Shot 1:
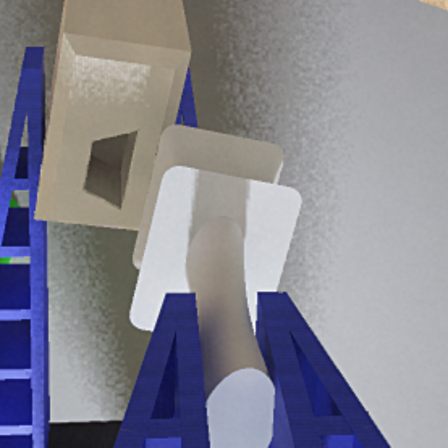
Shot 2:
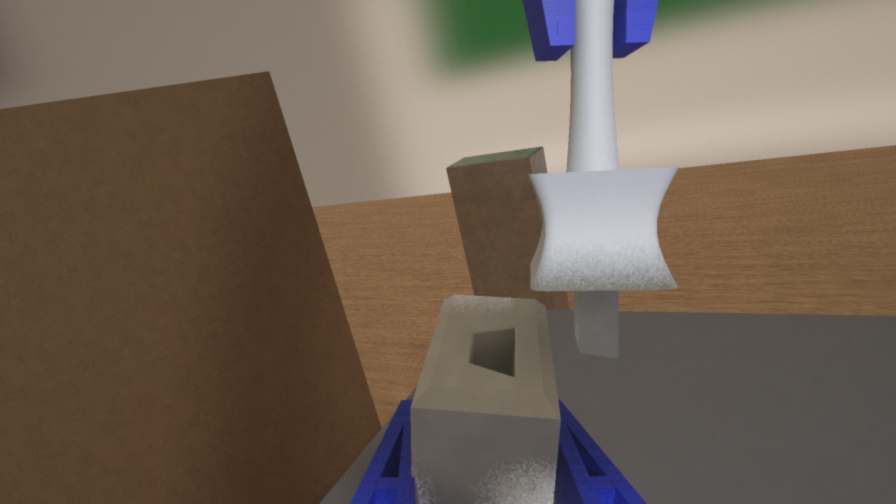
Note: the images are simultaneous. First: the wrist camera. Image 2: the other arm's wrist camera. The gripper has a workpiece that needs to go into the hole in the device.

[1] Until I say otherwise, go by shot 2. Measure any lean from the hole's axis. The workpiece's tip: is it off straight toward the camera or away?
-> Toward, by 10.1°.

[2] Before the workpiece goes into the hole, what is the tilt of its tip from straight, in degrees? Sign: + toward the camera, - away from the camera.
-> +10.1°

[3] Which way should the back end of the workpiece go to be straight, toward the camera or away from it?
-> Toward the camera, by 10.1°.

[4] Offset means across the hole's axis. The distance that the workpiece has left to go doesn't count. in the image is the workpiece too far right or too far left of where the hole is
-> too far right

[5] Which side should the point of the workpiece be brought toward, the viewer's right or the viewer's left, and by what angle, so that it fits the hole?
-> The viewer's left, 5.4°
